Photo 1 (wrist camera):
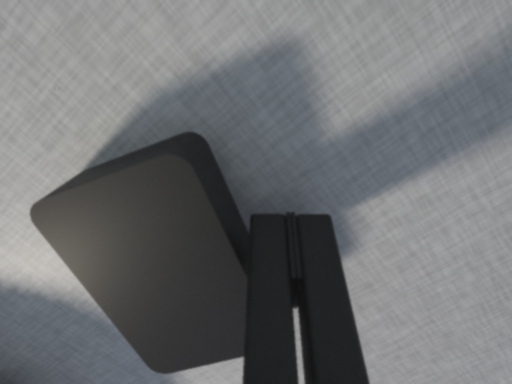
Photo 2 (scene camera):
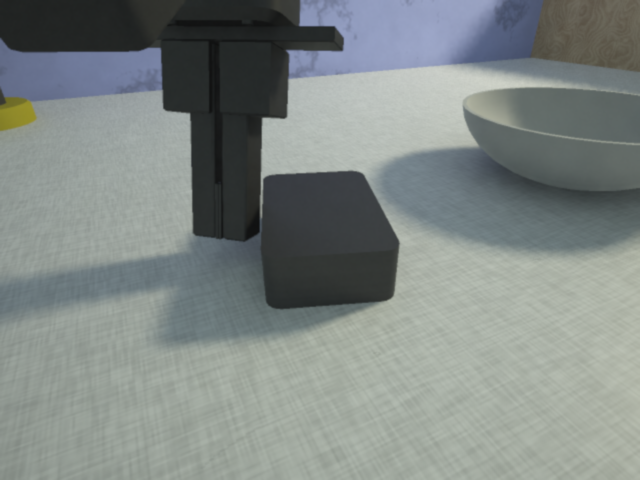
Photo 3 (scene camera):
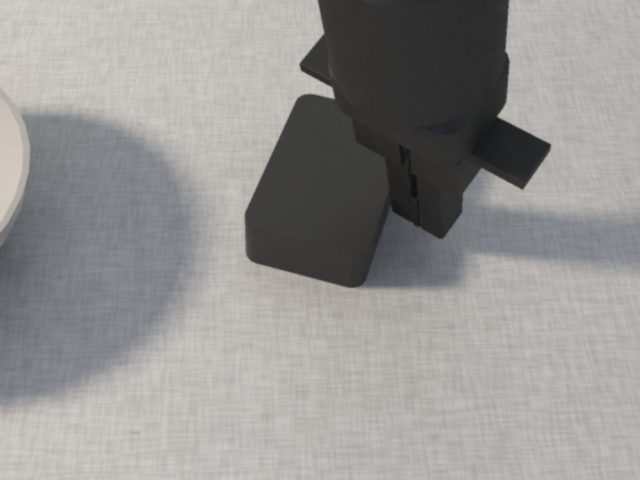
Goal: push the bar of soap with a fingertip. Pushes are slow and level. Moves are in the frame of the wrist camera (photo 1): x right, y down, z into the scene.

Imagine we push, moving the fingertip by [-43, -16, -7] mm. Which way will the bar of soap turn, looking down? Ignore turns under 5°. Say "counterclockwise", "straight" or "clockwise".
counterclockwise

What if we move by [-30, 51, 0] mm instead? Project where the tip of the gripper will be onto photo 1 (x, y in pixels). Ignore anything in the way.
[209, 362]

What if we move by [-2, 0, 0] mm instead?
[283, 228]

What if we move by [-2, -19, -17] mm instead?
[289, 175]
